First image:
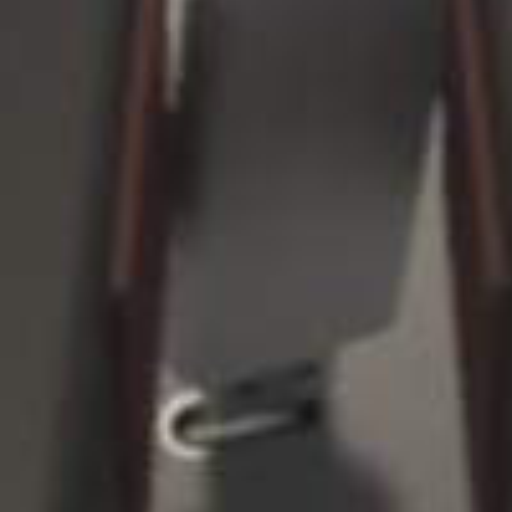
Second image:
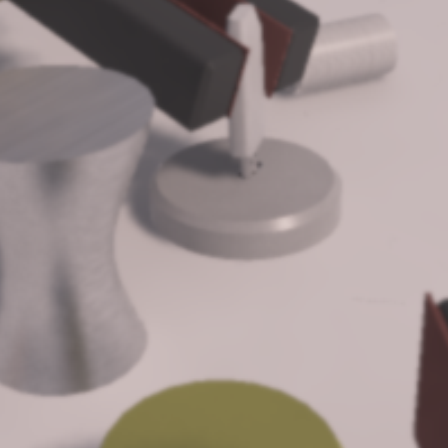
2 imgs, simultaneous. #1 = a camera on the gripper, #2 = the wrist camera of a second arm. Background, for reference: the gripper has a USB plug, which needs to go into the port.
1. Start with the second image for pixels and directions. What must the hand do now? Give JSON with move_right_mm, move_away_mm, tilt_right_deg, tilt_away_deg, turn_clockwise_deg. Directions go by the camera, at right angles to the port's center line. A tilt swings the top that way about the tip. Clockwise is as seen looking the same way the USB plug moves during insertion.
{"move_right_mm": 0.1, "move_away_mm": 1.6, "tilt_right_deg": 2, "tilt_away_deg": 2, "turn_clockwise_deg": 10}
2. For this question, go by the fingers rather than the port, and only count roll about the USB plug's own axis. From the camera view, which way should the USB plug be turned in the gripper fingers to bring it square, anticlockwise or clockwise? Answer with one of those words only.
clockwise
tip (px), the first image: [266, 394]
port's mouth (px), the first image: [243, 417]
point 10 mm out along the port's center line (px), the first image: [248, 314]
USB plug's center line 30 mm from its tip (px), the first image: [313, 57]
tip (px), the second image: [249, 169]
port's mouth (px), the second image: [249, 169]
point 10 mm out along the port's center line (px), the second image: [249, 132]
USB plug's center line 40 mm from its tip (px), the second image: [241, 16]
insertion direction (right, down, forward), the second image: [0.05, 0.91, 0.42]
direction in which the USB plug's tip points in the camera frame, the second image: [0.09, 0.89, 0.45]
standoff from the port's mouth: 0.9 mm
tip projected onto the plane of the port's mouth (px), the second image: [249, 172]
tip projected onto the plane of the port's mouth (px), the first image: [265, 403]
